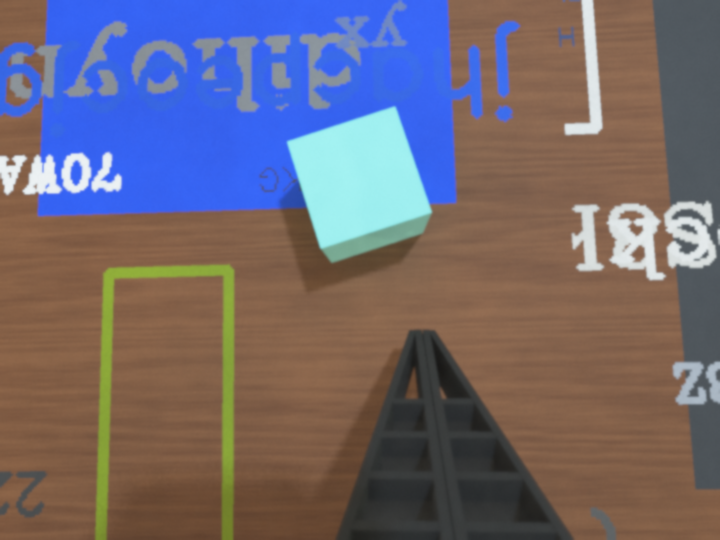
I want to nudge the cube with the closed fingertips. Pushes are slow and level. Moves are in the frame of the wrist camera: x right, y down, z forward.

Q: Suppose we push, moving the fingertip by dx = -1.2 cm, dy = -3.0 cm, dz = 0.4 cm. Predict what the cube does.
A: It slides along with almost no turn.

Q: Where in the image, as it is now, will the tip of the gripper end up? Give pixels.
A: [375, 229]

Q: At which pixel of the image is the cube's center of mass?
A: [360, 191]
